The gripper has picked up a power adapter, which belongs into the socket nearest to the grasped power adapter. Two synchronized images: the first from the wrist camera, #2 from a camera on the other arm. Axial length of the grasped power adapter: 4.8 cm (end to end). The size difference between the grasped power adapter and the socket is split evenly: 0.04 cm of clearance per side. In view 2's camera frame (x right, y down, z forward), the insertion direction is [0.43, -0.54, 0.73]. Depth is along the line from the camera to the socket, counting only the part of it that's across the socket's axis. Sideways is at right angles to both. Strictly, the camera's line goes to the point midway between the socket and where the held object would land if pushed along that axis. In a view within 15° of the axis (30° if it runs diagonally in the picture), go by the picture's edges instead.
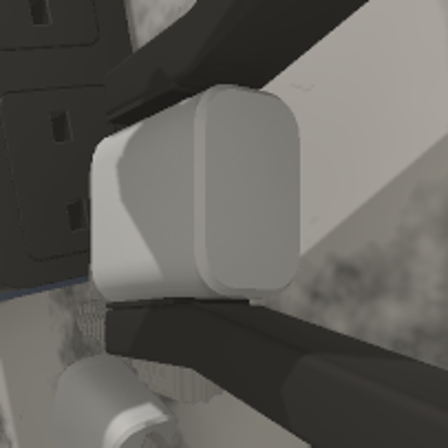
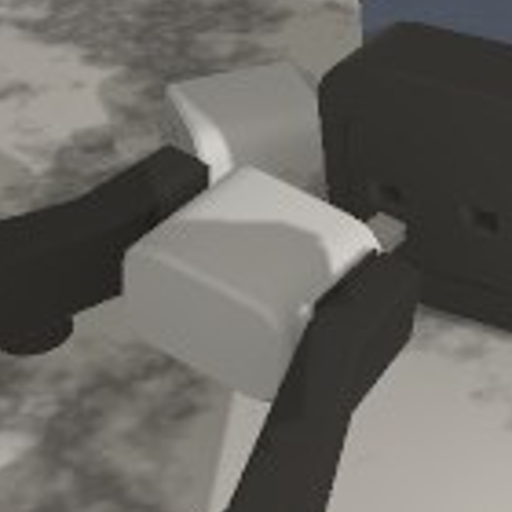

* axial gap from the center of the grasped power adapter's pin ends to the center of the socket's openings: 6.9 mm
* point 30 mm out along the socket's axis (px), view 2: (352, 283)
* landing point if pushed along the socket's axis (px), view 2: (365, 186)
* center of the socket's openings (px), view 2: (433, 208)
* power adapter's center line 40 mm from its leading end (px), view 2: (227, 305)
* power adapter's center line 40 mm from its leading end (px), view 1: (220, 199)
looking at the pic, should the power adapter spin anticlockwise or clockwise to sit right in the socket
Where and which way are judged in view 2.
anticlockwise
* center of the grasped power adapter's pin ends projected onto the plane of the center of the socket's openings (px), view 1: (79, 236)
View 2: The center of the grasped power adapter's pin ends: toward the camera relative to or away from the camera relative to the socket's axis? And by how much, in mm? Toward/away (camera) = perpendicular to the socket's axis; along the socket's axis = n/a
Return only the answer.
away, 10.4 mm
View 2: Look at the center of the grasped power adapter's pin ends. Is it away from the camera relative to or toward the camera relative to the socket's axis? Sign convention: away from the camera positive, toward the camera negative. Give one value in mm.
10.4
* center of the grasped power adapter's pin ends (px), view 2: (346, 202)
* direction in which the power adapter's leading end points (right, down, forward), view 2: [0.43, -0.54, 0.73]
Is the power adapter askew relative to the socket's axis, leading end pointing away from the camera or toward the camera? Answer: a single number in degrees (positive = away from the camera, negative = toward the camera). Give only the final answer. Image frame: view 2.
0
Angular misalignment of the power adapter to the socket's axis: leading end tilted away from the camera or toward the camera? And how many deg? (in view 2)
0°
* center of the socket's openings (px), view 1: (69, 170)
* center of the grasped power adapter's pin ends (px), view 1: (95, 232)
